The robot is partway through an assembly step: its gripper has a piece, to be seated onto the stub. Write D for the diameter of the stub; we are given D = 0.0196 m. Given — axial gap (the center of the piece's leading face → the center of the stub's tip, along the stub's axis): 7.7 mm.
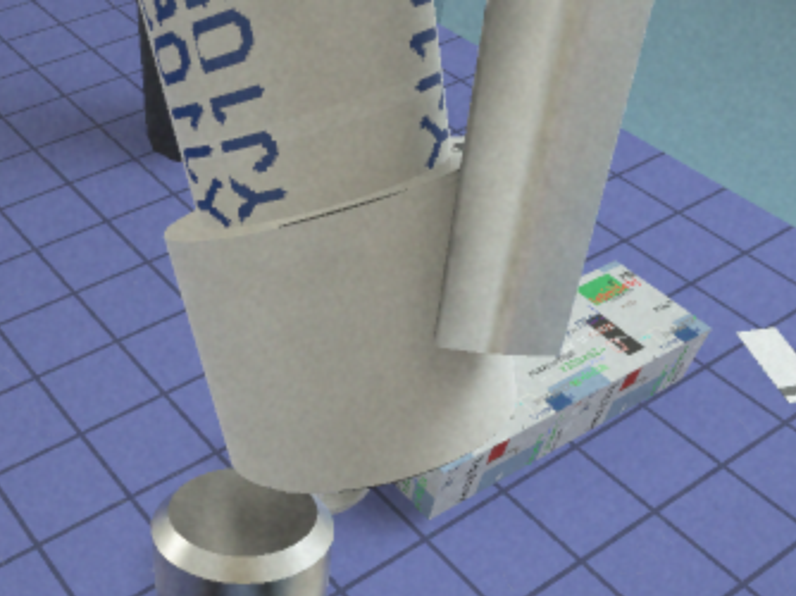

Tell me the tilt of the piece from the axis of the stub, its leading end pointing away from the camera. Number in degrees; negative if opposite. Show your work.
If it were straight, the piece would be seen about 60° from end-on
It's seen about 67° from end-on
Its tail end leans 67 - 60 = 7° farther from the camera, so its leading end points closer to the camera
Final answer: -7
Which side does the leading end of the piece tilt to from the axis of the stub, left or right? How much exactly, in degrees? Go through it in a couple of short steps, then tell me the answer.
Leading end at (367, 423)
30 mm back along its center line: (304, 99)
If it were straight, that would be at (410, 92)
The difference has a component of 103.7 px left
At about 12.21 px/mm, that's 103.7 / 12.21 = 8.5 mm
Its tail end leans asin(8.5 / 30) = 16° that way, so its leading end points right
Final answer: right, 16°
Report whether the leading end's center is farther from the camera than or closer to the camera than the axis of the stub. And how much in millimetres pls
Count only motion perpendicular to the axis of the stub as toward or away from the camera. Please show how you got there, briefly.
Leading end at (367, 423), stub at (242, 509)
Gap along the axis ≈ 7.7 mm
Pushed straight on, it lands at (359, 485)
Its miss has a component of 31.7 px farther from the camera
Scale that way ≈ 5.36 px/mm
Offset = 31.7 / 5.36 = 5.9 mm
Final answer: farther, 5.9 mm
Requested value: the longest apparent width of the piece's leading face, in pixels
291 px
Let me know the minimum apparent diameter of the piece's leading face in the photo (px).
113 px
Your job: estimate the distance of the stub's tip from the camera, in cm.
8.7 cm
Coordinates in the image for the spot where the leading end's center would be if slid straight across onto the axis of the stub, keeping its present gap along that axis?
(243, 446)
